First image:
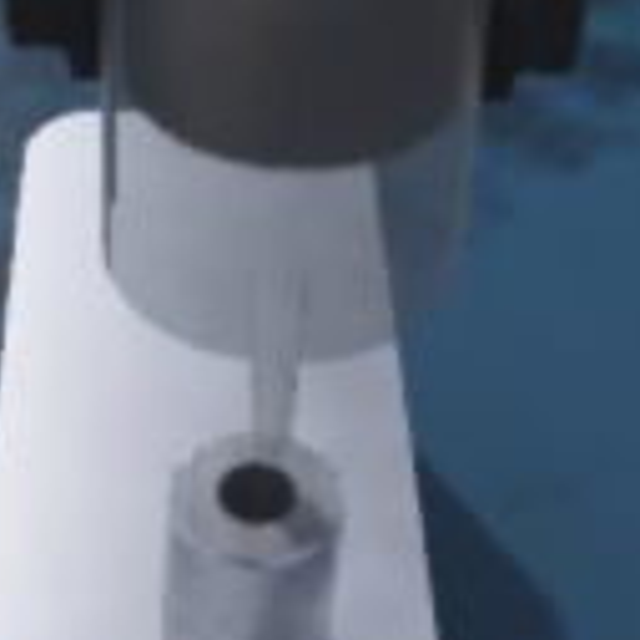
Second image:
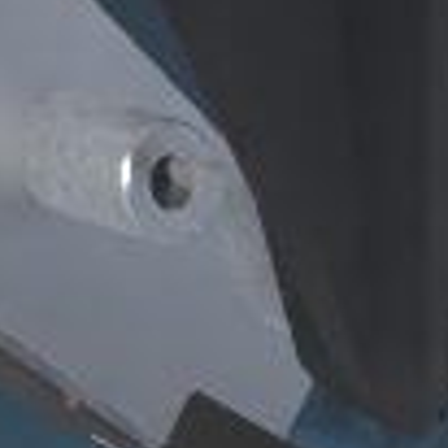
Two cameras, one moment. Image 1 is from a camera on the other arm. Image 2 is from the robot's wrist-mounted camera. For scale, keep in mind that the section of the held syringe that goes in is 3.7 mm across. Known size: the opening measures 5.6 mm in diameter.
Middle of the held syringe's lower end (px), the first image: (268, 446)
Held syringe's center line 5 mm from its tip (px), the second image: (215, 179)
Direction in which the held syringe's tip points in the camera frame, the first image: [-0.07, 0.85, 0.53]
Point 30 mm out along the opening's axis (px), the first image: (284, 130)

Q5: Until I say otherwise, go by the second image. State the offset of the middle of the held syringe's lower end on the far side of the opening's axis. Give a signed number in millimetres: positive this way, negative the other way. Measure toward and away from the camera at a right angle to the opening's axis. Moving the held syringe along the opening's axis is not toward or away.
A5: -1.5
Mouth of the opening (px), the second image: (172, 182)
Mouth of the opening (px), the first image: (256, 493)

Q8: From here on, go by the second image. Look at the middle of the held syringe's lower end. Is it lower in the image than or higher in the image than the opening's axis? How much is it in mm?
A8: 1.5 mm higher

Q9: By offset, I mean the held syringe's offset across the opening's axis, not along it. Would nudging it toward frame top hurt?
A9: Yes

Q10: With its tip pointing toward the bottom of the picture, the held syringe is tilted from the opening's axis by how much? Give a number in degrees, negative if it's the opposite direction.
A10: -1
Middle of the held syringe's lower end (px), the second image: (180, 168)
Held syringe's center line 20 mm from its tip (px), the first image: (283, 211)
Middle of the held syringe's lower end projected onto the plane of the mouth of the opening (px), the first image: (266, 471)
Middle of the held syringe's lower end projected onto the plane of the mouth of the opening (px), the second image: (163, 164)
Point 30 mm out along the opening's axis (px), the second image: (401, 249)

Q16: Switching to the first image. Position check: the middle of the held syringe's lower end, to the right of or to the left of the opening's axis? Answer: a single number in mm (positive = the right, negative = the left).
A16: 0.6

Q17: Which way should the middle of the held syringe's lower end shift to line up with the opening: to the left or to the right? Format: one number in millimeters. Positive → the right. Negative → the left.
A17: -0.6
